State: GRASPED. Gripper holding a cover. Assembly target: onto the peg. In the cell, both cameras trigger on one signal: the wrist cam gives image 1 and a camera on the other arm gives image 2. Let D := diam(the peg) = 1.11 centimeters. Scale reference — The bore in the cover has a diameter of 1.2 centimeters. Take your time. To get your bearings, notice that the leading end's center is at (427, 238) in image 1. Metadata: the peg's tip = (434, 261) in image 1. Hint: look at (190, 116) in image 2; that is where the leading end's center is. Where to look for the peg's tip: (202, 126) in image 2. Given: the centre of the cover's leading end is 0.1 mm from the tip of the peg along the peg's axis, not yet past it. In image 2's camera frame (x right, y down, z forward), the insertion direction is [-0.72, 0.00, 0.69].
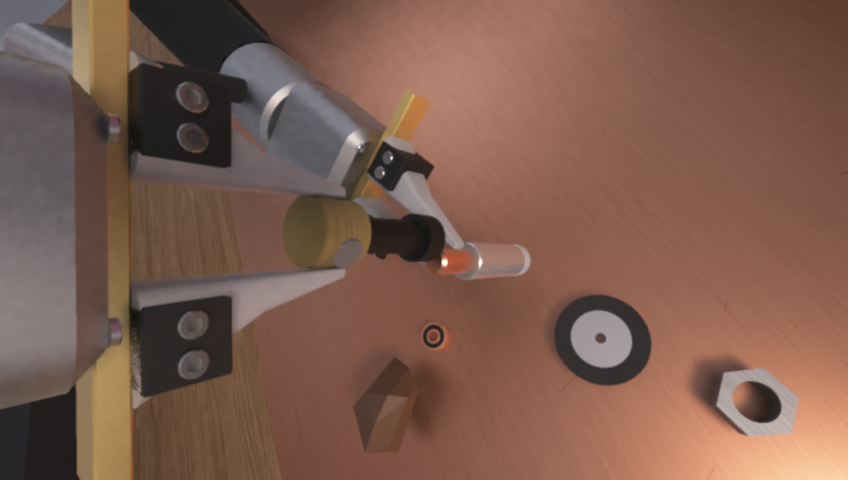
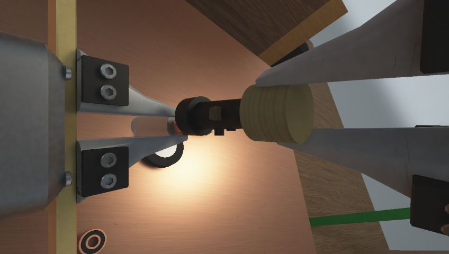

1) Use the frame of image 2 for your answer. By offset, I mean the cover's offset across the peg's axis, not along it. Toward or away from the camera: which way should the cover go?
Away from the camera

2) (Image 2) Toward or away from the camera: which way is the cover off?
Toward the camera
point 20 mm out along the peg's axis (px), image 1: (402, 262)
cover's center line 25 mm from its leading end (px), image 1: (385, 236)
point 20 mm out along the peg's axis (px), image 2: (228, 126)
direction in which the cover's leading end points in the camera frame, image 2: [-0.72, 0.00, 0.69]
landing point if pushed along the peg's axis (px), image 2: (190, 116)
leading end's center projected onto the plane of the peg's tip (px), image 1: (427, 238)
